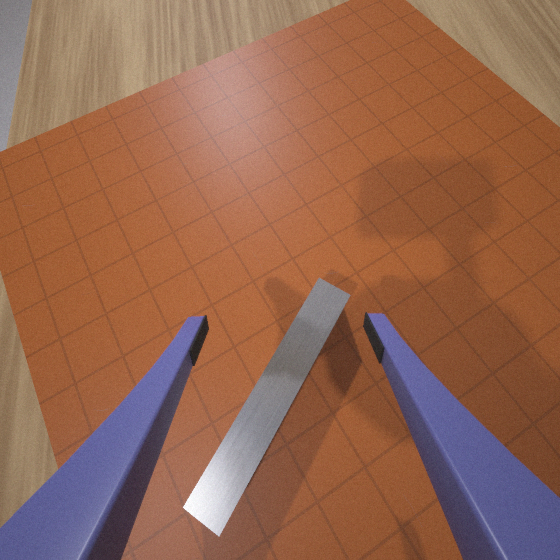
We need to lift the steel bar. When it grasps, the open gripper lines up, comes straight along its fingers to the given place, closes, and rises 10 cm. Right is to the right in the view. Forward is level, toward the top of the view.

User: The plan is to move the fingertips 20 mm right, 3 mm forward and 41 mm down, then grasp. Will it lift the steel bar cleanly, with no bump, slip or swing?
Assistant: No.
